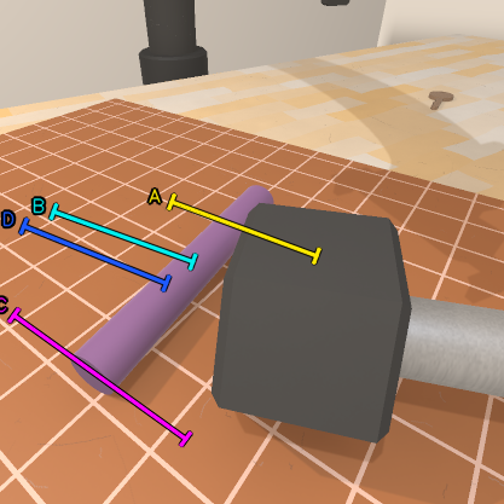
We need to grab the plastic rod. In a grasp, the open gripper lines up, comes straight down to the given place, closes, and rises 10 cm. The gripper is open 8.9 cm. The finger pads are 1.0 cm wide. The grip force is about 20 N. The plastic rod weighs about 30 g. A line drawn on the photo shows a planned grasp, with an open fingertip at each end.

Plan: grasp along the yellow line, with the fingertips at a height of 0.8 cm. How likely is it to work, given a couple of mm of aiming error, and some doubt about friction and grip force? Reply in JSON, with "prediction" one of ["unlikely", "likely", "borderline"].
{"prediction": "likely"}
